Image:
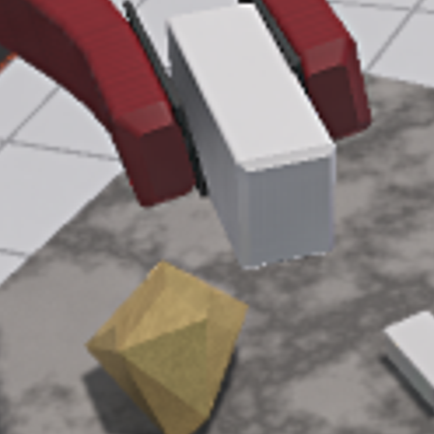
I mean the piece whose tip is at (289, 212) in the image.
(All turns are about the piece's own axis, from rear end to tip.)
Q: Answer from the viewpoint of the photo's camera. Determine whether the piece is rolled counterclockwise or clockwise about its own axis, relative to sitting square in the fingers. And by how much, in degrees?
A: 10° clockwise
